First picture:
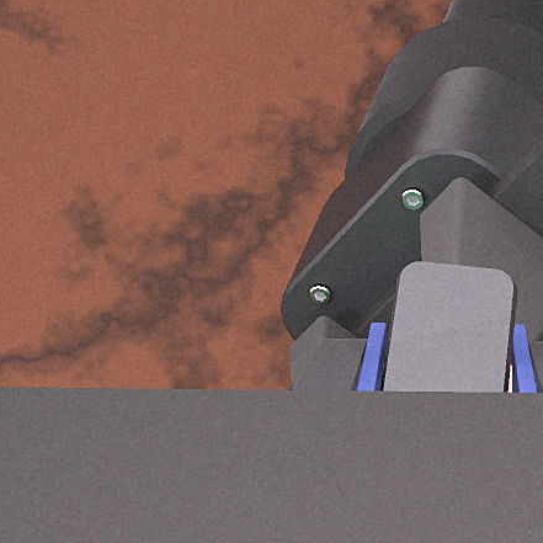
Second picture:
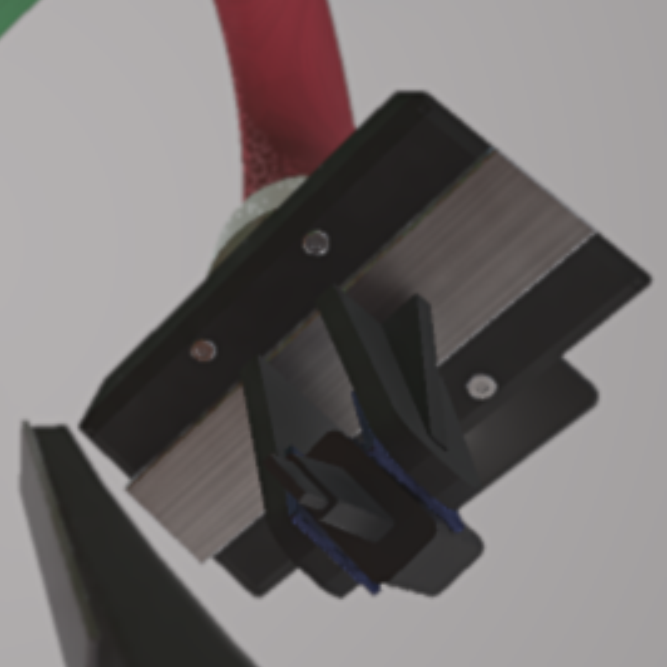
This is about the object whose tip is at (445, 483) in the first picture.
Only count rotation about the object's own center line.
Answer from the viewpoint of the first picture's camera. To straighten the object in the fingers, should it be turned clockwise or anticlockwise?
Anticlockwise
